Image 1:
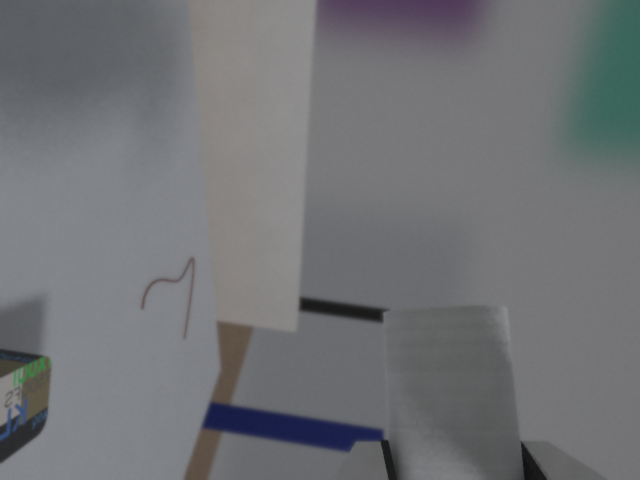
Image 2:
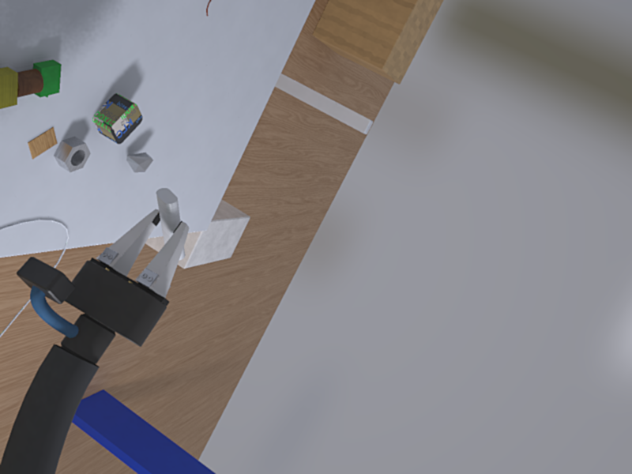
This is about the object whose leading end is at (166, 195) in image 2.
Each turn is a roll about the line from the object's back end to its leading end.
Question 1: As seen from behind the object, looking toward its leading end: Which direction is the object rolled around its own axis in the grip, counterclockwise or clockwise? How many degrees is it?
18 degrees counterclockwise
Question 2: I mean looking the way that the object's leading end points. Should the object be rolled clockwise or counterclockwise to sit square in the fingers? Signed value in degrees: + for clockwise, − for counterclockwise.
+18
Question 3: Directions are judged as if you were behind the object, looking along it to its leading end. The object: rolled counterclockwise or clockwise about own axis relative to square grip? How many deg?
18 degrees counterclockwise
